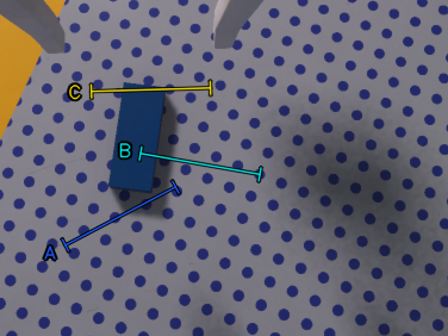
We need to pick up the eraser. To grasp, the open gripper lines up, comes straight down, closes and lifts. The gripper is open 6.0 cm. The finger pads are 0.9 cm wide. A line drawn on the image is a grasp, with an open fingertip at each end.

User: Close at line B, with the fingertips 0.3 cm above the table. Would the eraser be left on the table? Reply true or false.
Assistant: true
